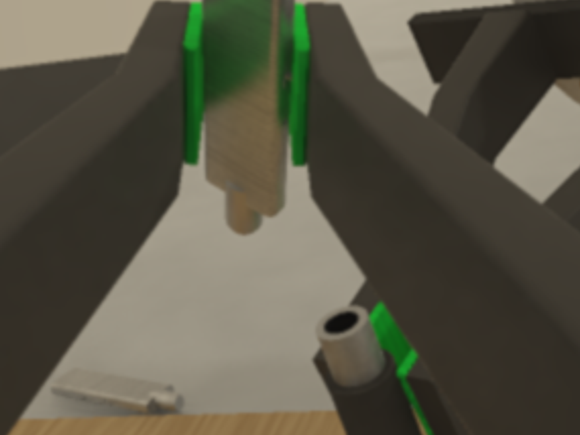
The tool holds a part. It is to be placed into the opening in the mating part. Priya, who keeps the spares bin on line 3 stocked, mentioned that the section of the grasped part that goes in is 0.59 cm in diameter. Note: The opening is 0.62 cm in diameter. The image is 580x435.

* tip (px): x=244, y=222
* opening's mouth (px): x=341, y=322
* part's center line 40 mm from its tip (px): x=247, y=32
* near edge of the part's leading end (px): x=246, y=235
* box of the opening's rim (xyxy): [323, 311, 359, 334]
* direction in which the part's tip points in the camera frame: [-0.02, 0.76, 0.65]
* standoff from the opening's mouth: 24.2 mm
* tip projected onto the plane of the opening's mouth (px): x=296, y=354

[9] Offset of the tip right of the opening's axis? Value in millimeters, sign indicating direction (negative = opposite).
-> -8.6

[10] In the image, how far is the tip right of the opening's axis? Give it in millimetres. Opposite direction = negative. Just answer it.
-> -8.6

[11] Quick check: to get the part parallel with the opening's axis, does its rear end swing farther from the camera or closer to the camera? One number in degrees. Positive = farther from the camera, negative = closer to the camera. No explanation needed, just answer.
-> 30

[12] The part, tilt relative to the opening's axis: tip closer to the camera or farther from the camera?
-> farther

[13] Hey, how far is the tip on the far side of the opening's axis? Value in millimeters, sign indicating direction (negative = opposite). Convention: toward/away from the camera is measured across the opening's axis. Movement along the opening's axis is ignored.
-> -3.7

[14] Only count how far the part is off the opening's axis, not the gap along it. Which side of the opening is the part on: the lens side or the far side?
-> the lens side
